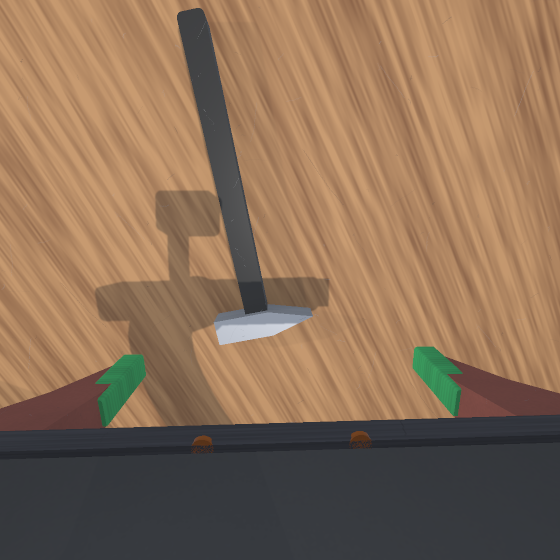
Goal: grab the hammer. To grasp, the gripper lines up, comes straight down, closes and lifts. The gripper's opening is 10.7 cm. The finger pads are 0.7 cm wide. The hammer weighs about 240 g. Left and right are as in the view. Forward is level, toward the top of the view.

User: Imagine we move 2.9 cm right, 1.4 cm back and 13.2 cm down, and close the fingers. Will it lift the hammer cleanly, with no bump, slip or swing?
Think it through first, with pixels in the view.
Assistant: Open fingertips: (248, 299) and (374, 295)
Their height above the table: 0.8 cm
Way in: a finger hits the hammer at (246, 297).
Answer: No.

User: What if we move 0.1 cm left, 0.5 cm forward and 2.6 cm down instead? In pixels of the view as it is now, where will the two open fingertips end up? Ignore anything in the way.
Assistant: (164, 327) and (386, 321)

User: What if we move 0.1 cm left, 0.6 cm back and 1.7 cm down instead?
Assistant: (159, 357) and (393, 351)

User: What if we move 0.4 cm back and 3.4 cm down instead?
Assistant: (174, 337) and (382, 332)

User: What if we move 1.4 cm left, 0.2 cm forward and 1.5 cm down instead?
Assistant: (127, 343) and (367, 337)
